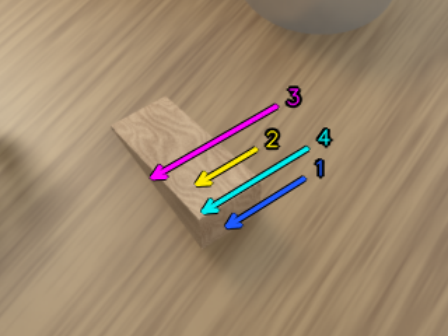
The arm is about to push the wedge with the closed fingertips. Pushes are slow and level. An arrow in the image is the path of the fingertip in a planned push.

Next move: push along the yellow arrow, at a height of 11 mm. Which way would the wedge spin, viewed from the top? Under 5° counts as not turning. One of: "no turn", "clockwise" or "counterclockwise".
clockwise
